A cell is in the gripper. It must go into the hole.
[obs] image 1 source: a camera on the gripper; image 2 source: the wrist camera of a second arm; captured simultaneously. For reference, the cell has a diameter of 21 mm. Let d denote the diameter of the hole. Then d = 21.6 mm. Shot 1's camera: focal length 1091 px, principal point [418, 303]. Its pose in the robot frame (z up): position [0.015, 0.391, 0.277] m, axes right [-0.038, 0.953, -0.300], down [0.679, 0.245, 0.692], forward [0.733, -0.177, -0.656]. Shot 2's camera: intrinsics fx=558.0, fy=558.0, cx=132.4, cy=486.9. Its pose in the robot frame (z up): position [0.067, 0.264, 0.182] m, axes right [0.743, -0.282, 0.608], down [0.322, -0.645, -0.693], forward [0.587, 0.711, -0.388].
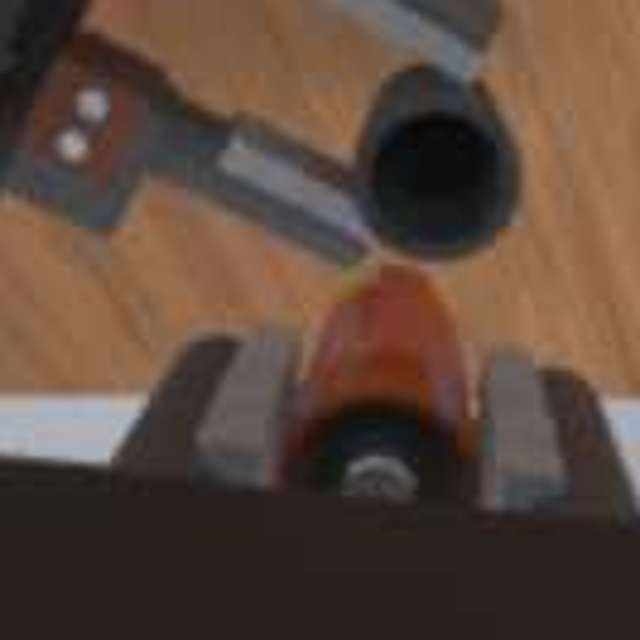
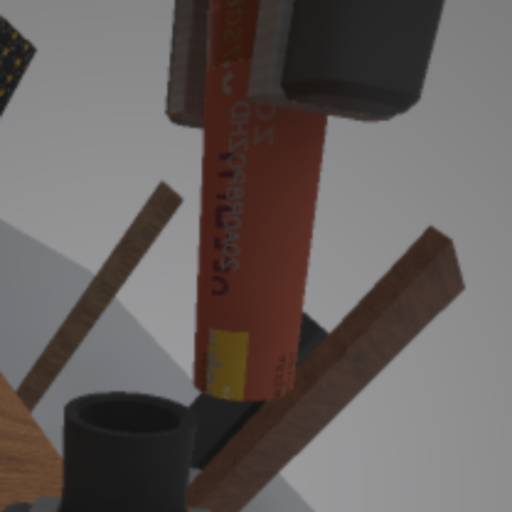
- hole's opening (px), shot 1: [436, 179]
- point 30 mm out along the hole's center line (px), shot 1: [437, 222]
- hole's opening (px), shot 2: [130, 412]
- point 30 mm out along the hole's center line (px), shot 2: [142, 259]
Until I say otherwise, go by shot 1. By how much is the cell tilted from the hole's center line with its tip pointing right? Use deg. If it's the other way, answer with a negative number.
-1
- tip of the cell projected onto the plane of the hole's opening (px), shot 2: [237, 412]
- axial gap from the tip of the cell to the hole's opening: 6 mm
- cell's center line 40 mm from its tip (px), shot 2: [260, 171]
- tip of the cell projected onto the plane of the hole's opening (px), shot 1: [392, 314]
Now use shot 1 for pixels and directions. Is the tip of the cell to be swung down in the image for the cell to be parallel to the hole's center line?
no
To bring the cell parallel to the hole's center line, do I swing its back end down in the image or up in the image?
down
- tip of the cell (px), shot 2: [241, 385]
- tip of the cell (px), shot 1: [391, 326]
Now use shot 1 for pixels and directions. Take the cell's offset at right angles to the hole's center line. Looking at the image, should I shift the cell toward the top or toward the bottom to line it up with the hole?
Shift it toward the top of the image.
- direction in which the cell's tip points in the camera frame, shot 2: [0.01, 0.88, 0.48]
